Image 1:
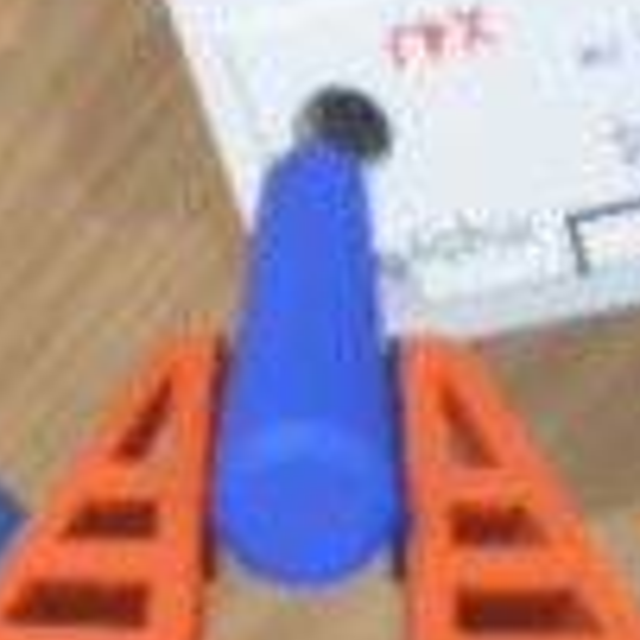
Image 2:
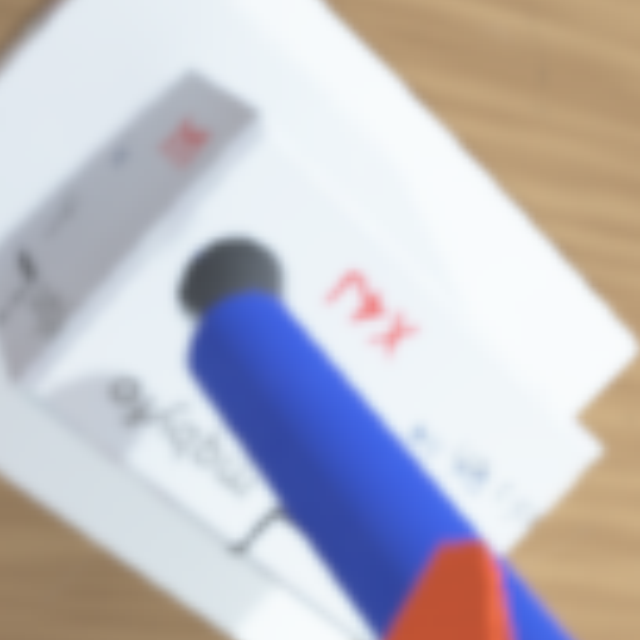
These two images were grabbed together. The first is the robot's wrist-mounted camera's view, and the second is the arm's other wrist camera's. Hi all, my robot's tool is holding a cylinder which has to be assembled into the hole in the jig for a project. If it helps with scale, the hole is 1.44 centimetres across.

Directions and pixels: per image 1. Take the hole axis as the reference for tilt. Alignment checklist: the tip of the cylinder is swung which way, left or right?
left

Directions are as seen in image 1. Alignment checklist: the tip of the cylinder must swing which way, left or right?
right

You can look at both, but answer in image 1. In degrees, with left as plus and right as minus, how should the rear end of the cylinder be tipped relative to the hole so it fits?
+13°

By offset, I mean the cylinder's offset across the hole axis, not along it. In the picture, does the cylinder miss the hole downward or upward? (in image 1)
It misses downward in the picture.

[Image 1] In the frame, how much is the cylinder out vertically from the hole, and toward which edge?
3.6 mm, toward the bottom edge
